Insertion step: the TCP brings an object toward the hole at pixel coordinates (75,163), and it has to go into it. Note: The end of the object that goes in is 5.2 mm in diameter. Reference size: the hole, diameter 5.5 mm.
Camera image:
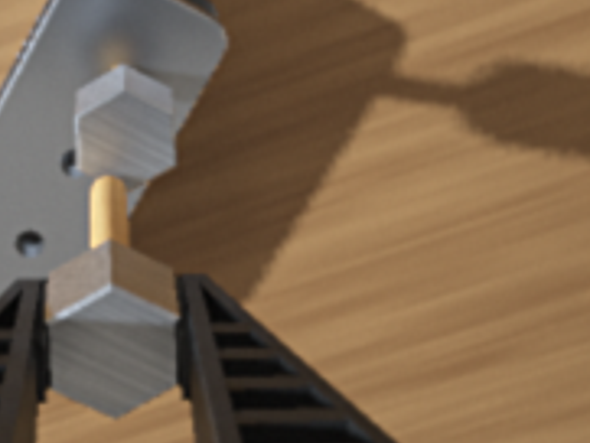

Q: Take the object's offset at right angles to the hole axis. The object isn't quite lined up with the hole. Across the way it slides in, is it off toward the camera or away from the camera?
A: toward
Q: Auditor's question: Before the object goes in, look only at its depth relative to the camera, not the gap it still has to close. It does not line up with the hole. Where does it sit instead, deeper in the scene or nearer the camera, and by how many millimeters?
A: Nearer the camera, 9 mm
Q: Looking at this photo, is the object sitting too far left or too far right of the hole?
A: It's sitting too far right.
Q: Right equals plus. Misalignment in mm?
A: 6 mm
